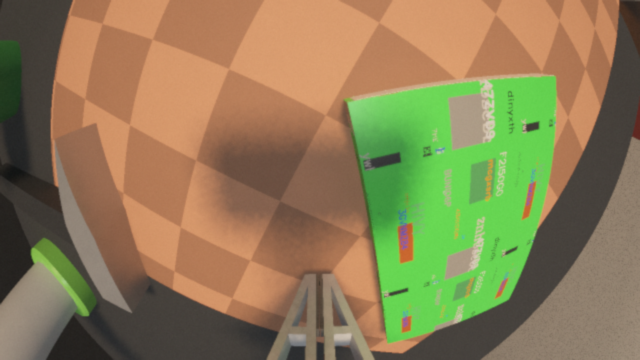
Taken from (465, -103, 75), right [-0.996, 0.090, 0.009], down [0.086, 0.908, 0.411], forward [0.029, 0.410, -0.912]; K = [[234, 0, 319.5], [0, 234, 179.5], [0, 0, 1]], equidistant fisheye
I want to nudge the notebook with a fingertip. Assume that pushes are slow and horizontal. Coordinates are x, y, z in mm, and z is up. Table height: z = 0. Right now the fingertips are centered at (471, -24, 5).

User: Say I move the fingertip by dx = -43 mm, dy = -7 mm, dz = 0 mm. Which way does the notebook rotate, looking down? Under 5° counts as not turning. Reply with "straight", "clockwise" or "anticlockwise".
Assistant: straight

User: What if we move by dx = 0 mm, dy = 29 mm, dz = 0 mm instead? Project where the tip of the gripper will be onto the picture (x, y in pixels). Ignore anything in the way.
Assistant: (324, 313)

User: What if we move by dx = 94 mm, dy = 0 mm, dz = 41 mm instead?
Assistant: (114, 329)

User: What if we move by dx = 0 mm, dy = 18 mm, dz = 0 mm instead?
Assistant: (322, 302)
